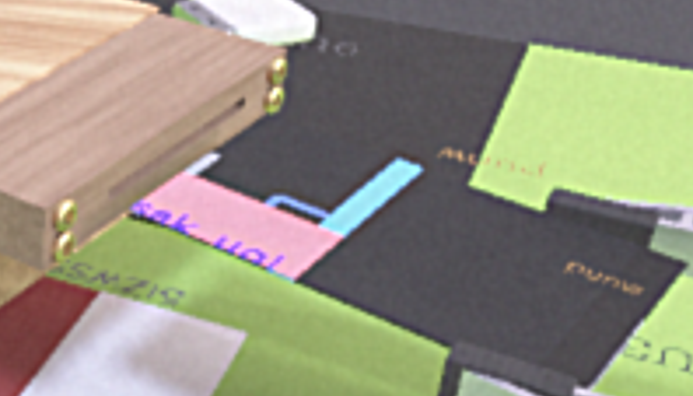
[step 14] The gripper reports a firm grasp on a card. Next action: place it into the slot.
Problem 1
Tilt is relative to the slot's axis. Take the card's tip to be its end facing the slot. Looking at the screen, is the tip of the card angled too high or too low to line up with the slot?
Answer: Too high
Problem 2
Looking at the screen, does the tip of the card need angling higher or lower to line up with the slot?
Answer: Lower
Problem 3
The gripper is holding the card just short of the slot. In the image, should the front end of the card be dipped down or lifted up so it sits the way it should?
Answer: down
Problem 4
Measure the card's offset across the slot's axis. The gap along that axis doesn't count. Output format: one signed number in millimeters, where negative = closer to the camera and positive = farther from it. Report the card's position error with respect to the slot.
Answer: -8.9
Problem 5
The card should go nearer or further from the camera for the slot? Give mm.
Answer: Further, 8.9 mm.
